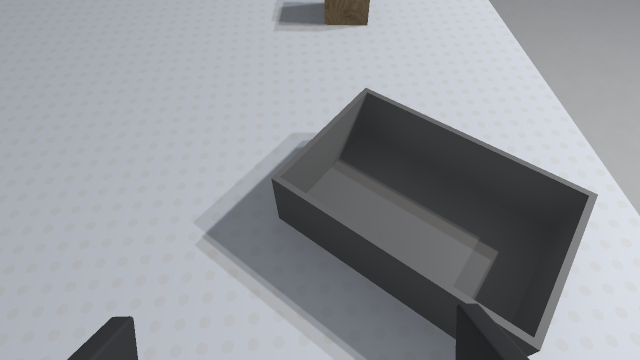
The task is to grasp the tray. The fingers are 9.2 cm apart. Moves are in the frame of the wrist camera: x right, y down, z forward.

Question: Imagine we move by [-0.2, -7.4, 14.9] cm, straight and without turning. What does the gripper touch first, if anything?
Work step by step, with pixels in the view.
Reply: Path of the gripper's tip: [297, 341] to [308, 140]
Height above the table: 11.6 cm to 4.0 cm
Nothing is in the way.
Answer: Nothing

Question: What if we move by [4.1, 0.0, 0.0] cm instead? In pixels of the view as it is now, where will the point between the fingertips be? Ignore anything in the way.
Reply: [439, 341]
